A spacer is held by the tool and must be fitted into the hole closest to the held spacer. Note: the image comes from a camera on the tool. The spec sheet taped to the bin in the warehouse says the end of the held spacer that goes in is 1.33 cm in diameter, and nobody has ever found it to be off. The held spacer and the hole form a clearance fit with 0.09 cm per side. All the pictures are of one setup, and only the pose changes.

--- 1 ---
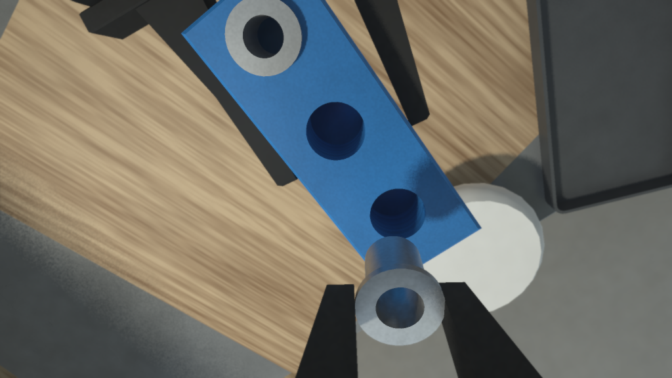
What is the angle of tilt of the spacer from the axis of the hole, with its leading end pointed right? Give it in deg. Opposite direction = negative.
1
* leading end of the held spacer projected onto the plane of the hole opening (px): (385, 228)
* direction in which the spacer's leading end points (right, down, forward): [0.04, -0.35, 0.94]

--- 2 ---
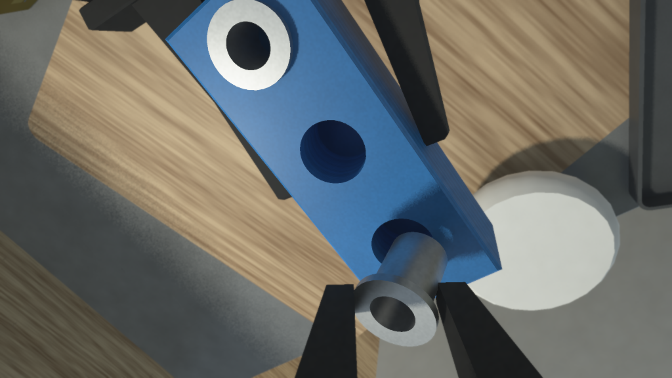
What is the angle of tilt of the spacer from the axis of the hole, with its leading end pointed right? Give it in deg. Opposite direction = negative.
14
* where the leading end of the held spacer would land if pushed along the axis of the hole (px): (419, 247)
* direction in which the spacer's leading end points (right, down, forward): [0.42, -0.52, 0.75]

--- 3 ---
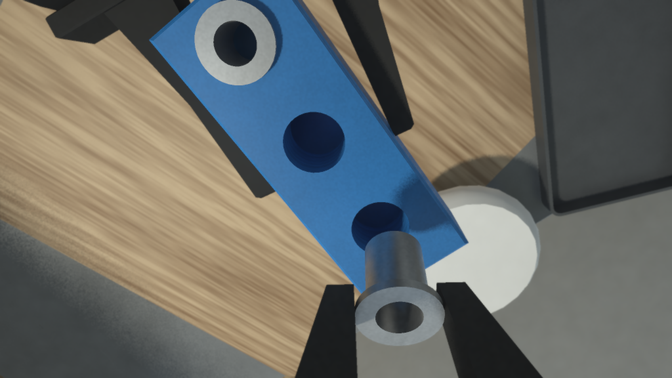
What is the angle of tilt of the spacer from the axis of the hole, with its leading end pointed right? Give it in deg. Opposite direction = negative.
4
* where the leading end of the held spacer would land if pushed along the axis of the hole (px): (388, 229)
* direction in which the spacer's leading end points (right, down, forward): [0.03, -0.58, 0.82]

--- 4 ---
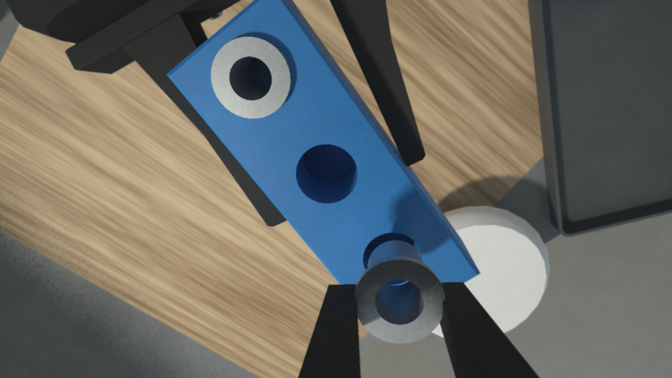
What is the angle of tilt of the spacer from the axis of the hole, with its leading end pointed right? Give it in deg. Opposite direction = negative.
2
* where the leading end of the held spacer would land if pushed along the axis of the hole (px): (392, 249)
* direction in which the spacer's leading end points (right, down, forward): [0.08, -0.21, 0.97]

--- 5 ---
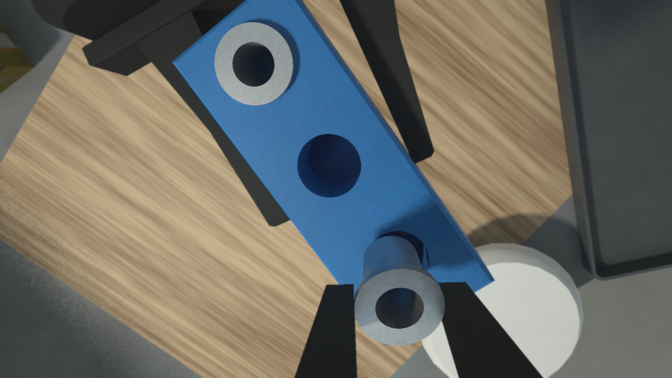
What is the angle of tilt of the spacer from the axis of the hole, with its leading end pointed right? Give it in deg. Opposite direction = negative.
-4
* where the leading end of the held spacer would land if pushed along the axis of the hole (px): (390, 257)
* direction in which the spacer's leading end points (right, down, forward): [0.01, -0.35, 0.94]

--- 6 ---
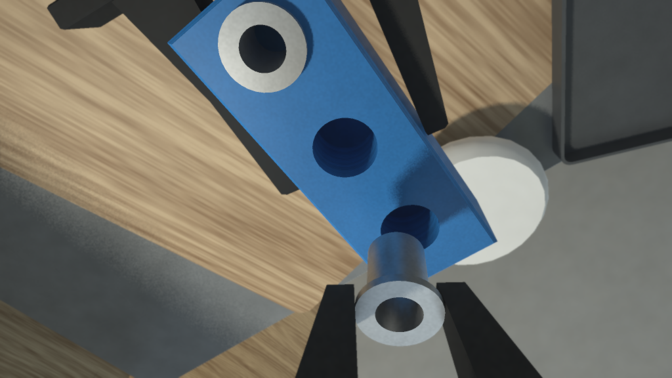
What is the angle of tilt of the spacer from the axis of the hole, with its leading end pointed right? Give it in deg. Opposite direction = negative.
4
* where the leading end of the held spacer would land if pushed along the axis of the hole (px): (391, 227)
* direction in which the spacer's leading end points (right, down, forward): [0.07, -0.51, 0.86]

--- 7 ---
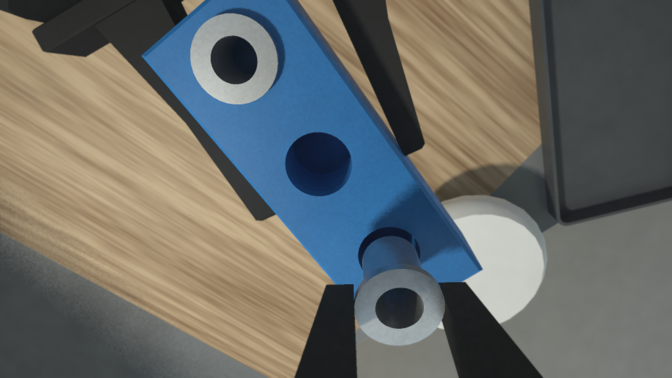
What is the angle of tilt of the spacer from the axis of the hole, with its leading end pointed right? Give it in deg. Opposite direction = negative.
0
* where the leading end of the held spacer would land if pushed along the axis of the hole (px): (389, 255)
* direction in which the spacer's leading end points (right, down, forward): [0.01, -0.35, 0.94]

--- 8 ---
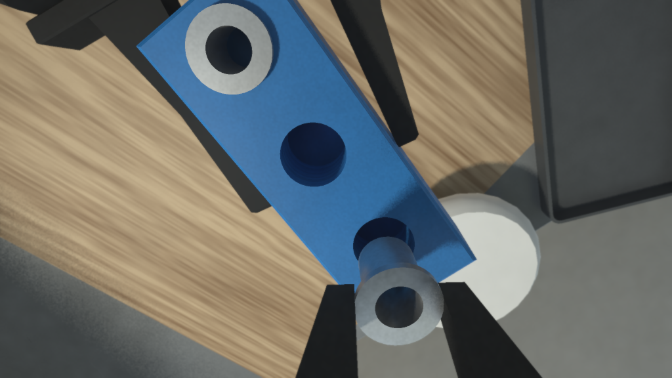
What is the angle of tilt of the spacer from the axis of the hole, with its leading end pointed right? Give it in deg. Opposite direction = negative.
-2
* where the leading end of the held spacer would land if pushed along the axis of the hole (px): (384, 253)
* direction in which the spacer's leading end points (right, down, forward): [-0.04, -0.33, 0.94]
